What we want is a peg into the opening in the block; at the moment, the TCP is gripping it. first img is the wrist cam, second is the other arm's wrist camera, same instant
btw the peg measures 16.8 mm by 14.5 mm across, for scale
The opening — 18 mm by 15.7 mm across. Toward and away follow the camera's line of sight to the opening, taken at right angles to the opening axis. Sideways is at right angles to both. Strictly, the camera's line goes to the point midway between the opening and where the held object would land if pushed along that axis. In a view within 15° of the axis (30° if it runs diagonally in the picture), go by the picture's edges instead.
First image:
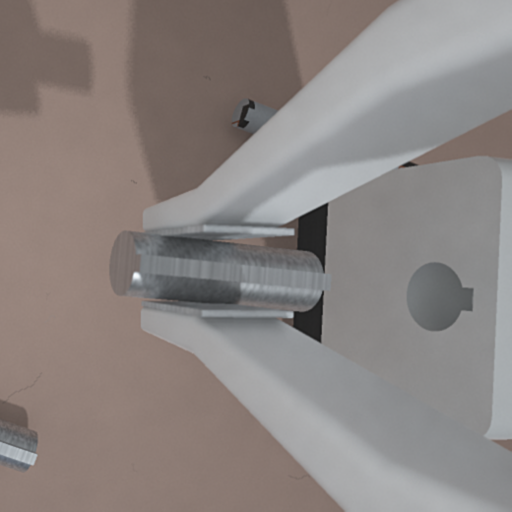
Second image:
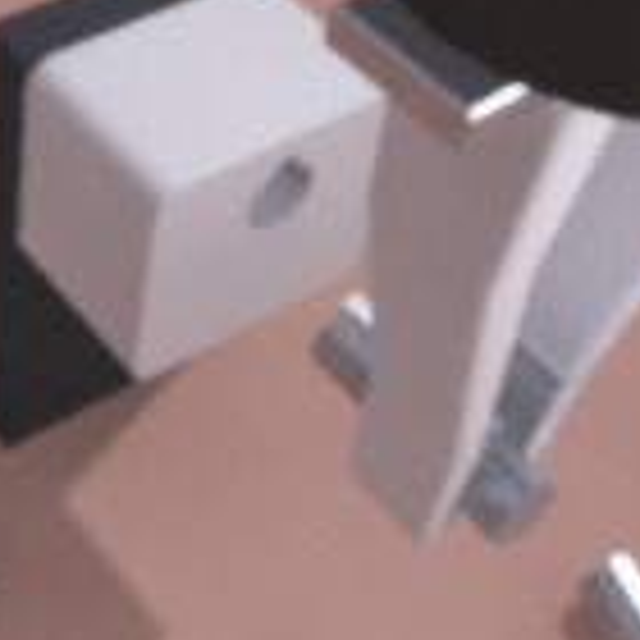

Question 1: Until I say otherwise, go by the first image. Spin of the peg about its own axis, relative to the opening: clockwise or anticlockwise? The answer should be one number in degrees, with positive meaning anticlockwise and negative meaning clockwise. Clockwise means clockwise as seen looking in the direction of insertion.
1
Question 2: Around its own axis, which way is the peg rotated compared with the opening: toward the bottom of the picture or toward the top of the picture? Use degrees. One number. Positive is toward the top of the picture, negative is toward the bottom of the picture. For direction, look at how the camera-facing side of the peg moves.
1
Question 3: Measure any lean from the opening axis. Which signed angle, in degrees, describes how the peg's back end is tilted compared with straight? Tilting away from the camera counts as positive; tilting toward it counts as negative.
-2°
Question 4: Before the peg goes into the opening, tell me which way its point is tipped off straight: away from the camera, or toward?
Away
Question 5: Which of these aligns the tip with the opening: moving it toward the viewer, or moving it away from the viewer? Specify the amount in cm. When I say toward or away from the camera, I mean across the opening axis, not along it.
toward, 1.46 cm
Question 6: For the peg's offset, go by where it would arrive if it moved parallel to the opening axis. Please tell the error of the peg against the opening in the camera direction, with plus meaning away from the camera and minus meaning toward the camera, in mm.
+14.6 mm
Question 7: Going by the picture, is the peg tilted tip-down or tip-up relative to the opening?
tip-down
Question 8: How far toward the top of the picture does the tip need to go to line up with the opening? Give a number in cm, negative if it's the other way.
-0.18
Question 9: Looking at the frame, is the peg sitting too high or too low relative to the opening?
Too high
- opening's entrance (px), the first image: [433, 296]
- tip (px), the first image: [303, 281]
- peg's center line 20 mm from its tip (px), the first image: [229, 273]
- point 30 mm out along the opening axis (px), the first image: [318, 290]
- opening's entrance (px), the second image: [280, 197]
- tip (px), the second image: [342, 332]
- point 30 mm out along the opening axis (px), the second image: [390, 300]
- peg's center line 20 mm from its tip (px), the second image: [415, 406]
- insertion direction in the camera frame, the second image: [-0.56, -0.62, 0.55]
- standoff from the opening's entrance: 2.34 cm
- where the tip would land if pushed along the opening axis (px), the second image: [261, 253]
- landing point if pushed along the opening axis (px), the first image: [385, 286]
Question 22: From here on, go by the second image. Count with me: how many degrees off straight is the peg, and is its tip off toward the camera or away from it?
3 degrees, away from the camera.
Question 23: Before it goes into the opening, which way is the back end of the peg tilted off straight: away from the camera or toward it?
The back end is tilted 3° toward the camera.
